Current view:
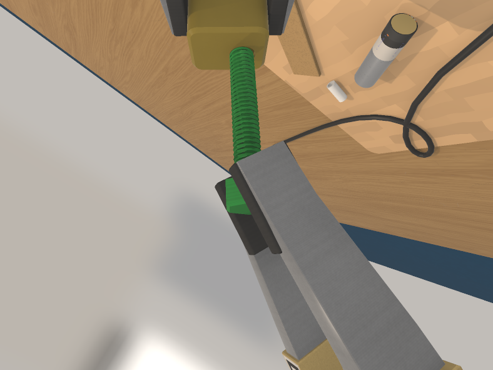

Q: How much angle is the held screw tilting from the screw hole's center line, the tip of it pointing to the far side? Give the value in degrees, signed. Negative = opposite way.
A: 6
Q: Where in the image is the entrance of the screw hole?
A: (242, 54)
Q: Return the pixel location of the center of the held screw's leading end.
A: (241, 54)
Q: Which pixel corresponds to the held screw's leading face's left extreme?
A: (229, 55)
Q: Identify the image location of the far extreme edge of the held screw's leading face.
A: (241, 63)
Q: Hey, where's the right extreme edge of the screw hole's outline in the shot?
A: (255, 54)
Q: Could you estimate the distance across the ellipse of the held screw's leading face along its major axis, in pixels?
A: 24 px
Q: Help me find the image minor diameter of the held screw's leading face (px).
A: 17 px
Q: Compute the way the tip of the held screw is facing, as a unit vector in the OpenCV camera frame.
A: [-0.04, -0.91, 0.40]
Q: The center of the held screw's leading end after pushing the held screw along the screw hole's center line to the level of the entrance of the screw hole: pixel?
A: (241, 52)
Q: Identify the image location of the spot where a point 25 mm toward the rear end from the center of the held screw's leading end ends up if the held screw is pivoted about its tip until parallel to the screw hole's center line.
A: (242, 100)
